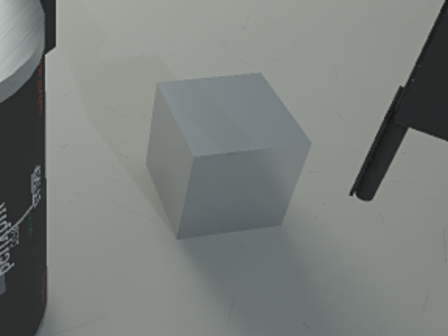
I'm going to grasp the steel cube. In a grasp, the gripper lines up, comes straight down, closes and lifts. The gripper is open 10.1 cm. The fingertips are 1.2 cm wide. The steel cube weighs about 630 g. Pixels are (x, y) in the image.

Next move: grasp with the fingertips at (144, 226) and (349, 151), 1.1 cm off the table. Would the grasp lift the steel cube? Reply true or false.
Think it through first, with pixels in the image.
Way in: clear.
The fingers overlap it by 3.2 cm from their tips.
Width at the pads: 4.3 cm
Once gripped, the pads press on it head-on.
Weight: about 630 g
Center of mass: (219, 154), 1.4 cm horizontally from the middle of where it's gripped
The pads can hold that.
Answer: true
